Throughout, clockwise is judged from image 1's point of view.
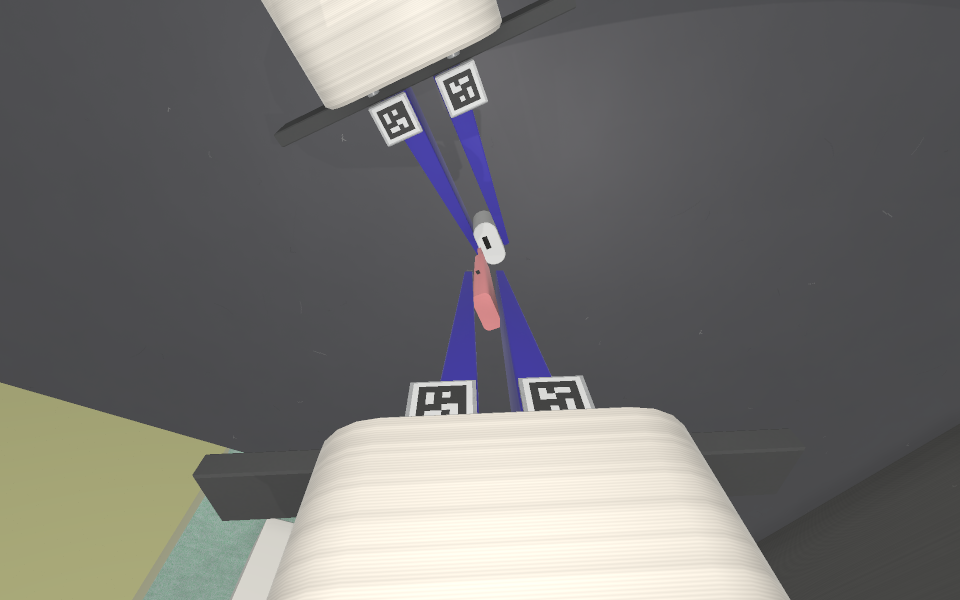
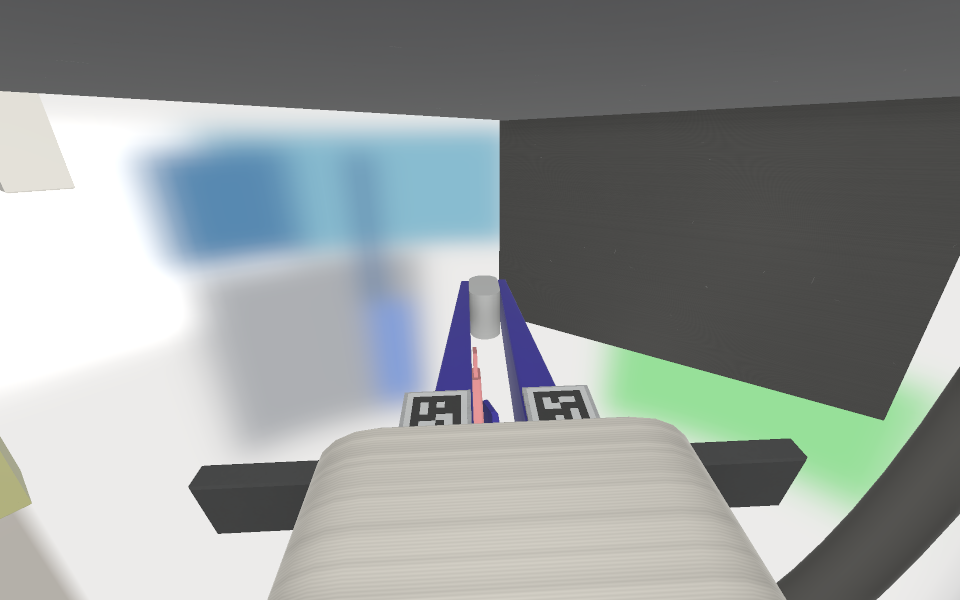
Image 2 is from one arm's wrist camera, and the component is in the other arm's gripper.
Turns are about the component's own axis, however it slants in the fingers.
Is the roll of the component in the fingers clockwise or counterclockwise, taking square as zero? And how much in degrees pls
Counterclockwise, 20°

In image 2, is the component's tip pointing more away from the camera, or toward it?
Toward
